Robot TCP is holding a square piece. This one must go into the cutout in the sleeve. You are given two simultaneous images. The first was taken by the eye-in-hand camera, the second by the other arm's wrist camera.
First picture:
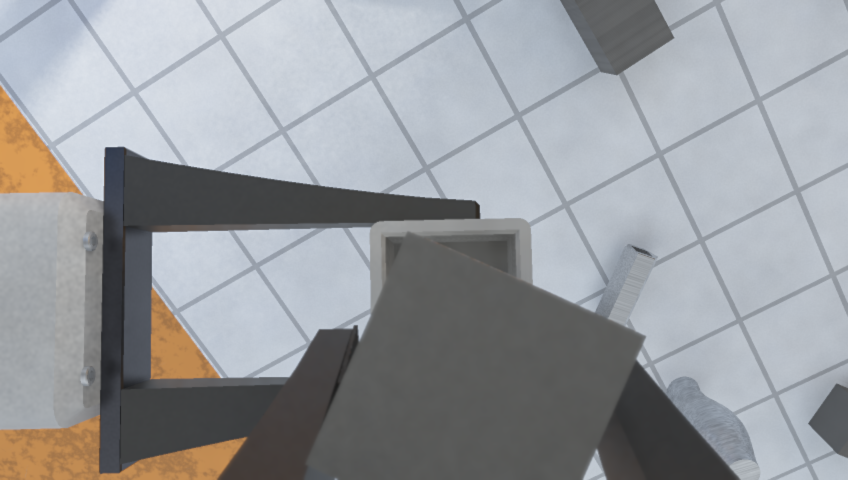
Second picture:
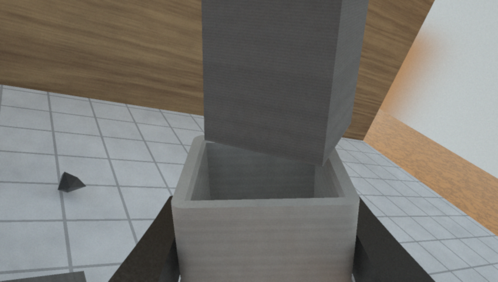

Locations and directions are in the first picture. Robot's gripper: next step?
Swing the square piece's back end 3 deg up in the image, pivoting on its tip. Twist it 25 deg counterclockwise, as seen from its back end. Shift the square piece 4 mm left and 5 mm up in the image. Then guide it straight in.
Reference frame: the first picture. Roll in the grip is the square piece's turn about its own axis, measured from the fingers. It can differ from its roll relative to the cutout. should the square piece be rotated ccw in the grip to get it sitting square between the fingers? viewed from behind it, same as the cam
yes
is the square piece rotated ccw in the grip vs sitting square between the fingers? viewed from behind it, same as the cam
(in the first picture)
no
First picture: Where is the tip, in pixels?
[467, 323]
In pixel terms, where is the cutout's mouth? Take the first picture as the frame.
[451, 300]
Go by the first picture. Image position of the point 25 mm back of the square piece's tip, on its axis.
[468, 336]
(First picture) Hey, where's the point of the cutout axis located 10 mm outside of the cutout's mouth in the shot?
[451, 301]
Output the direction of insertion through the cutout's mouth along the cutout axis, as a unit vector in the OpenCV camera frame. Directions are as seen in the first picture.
[0.04, 0.08, 1.00]
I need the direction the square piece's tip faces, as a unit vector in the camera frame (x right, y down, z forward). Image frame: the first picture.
[0.06, 0.02, 1.00]
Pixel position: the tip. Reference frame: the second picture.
[282, 130]
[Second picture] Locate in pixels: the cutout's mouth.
[262, 163]
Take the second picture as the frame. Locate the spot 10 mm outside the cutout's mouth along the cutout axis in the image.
[262, 127]
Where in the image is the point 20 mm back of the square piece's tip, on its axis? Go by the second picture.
[287, 55]
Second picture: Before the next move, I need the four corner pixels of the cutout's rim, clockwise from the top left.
[205, 139], [316, 137], [340, 195], [189, 198]
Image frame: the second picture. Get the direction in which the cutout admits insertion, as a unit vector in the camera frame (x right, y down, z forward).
[0.03, 0.92, 0.39]
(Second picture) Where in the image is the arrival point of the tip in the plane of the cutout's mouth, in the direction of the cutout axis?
[282, 156]
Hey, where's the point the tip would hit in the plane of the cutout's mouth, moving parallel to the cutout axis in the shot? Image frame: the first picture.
[467, 321]
